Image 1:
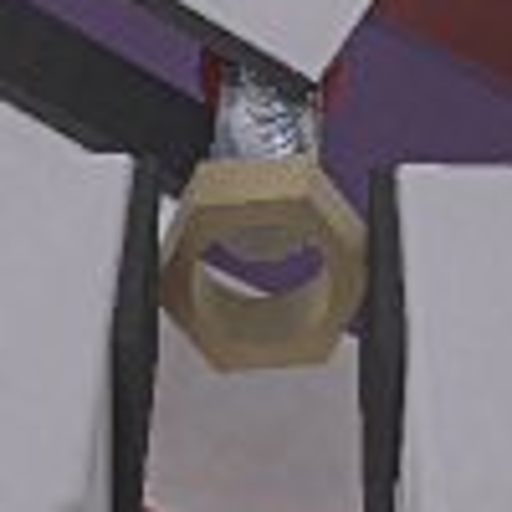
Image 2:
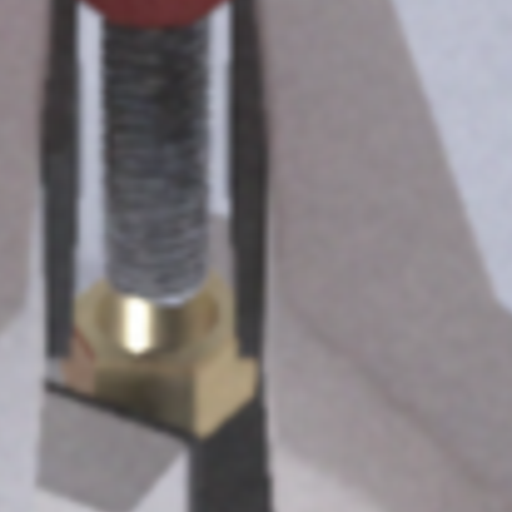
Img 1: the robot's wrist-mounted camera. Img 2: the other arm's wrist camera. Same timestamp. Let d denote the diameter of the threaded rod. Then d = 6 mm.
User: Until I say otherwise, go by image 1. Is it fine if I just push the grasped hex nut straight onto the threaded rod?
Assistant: Yes. It's lined up and straight, so slide it straight on.
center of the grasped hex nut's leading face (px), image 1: (263, 238)
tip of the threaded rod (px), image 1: (264, 215)
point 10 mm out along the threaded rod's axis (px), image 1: (260, 309)
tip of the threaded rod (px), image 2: (156, 274)
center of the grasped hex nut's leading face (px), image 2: (156, 312)
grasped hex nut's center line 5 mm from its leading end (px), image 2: (157, 383)
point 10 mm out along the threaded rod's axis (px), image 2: (157, 416)
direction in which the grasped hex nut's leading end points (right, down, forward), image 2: [-0.01, -0.86, -0.51]
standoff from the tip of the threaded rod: 2.6 mm
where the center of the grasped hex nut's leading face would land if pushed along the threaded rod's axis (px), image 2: (156, 274)
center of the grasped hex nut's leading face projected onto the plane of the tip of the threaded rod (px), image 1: (264, 215)
